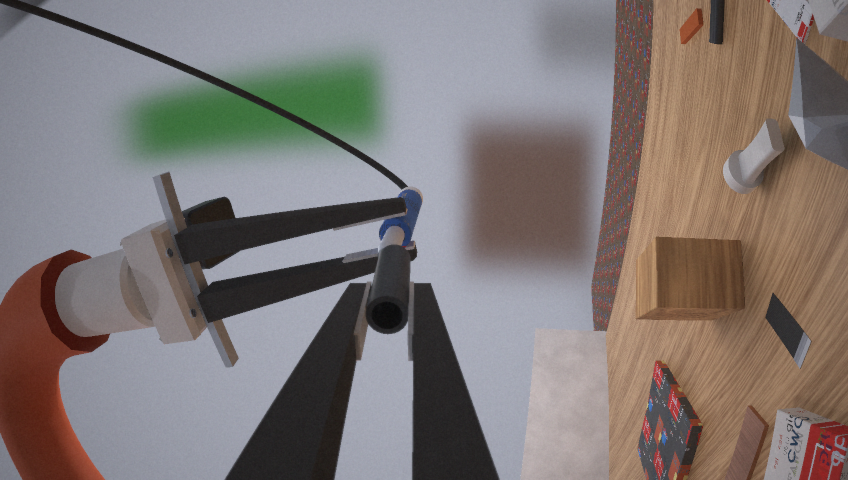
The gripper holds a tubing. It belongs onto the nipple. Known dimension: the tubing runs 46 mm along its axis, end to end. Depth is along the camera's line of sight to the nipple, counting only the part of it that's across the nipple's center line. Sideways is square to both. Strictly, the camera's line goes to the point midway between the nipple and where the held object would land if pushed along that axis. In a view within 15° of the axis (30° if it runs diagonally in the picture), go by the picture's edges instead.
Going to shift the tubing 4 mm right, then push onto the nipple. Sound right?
Not yet. That move goes the wrong way. Swing the tubing's back end 4.2 deg left, pivoting on its leading end. Shift the tubing 4 mm left. Then guide it straight on.

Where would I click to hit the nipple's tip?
(386, 255)

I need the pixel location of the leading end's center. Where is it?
(394, 259)

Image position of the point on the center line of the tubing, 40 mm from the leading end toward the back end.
(388, 306)

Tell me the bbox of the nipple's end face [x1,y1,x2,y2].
[377, 247, 394, 263]

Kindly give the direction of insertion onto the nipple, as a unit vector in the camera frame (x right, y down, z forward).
[0.06, -0.31, 0.95]

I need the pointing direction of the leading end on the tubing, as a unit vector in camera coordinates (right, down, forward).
[-0.02, -0.31, 0.95]

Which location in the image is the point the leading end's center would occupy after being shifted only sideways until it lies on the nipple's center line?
(385, 256)

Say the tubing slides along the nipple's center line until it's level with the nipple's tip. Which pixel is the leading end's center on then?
(394, 258)
